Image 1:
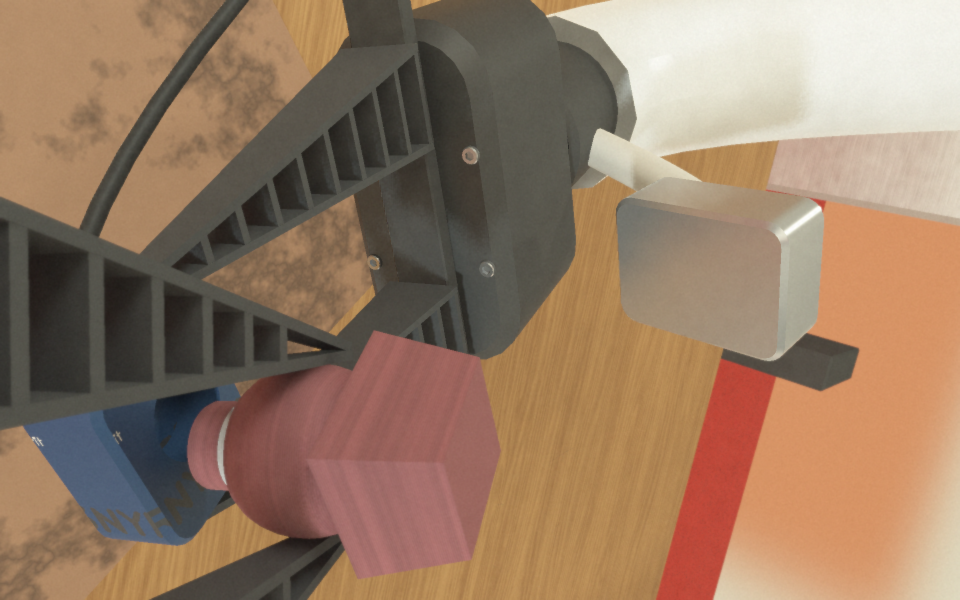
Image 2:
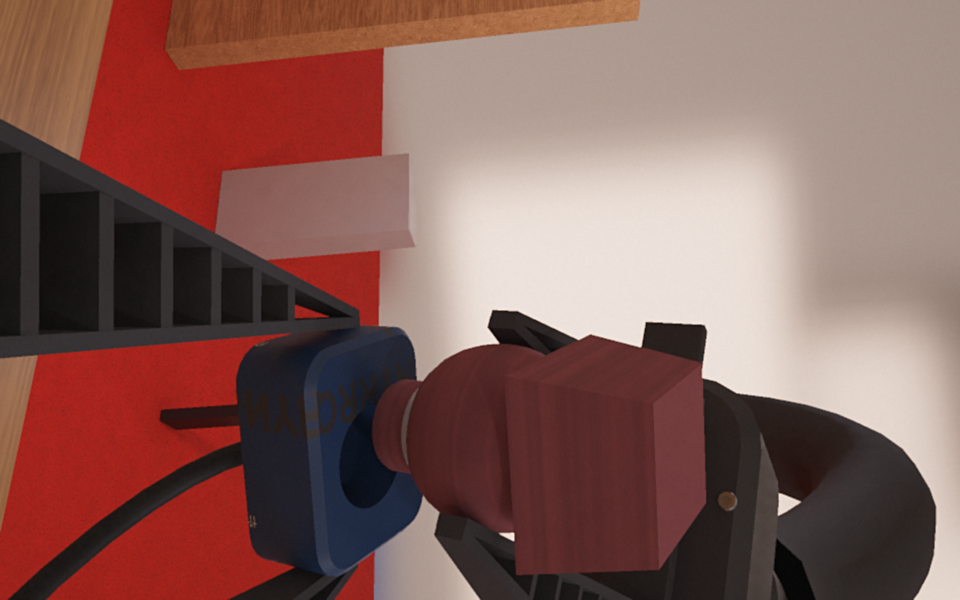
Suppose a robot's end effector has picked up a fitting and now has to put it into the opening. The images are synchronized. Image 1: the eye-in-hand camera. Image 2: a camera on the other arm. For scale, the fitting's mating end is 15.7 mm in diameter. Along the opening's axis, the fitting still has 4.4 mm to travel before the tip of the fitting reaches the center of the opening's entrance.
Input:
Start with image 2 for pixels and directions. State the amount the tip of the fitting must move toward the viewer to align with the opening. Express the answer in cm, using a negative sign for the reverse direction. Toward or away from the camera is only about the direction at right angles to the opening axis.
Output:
0.04
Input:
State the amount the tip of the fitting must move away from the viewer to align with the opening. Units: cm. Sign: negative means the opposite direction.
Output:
-0.04
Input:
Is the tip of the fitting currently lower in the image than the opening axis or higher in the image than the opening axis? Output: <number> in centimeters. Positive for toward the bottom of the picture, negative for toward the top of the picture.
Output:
-0.60
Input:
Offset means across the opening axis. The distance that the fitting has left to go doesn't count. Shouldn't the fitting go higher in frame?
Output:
No
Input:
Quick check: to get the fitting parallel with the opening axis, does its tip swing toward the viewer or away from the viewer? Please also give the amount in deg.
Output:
Toward, 2 degrees
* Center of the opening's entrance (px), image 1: (189, 411)
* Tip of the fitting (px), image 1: (213, 444)
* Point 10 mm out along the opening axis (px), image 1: (236, 413)
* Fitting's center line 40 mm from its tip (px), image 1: (422, 453)
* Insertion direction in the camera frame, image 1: [-0.95, 0.01, 0.32]
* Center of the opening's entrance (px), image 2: (371, 456)
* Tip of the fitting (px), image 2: (399, 424)
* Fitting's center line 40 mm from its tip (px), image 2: (619, 450)
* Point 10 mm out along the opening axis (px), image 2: (420, 463)
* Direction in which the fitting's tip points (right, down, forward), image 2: [-0.86, -0.01, 0.51]
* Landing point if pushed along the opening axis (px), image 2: (378, 422)
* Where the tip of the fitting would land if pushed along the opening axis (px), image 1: (193, 443)
